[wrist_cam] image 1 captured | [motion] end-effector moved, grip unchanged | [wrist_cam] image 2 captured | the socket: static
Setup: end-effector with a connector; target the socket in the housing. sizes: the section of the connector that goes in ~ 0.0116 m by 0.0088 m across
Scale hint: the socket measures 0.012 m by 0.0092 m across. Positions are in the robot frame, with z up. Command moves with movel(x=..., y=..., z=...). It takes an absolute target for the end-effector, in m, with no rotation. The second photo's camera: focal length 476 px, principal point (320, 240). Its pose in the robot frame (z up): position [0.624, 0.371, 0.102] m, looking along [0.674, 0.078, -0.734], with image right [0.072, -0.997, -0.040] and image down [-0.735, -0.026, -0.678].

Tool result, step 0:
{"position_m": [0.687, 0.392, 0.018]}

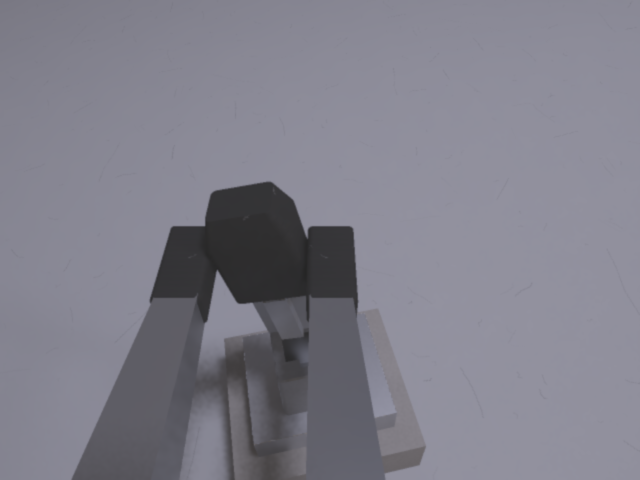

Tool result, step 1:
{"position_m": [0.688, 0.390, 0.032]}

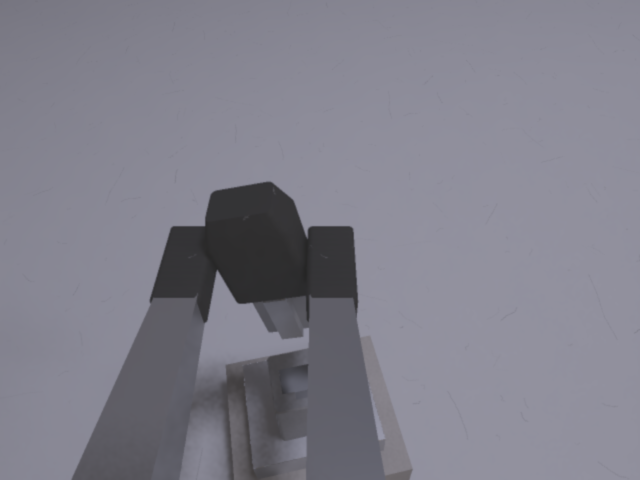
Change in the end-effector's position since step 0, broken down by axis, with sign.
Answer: [0.001, -0.002, 0.014]

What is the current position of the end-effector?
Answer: [0.688, 0.390, 0.032]
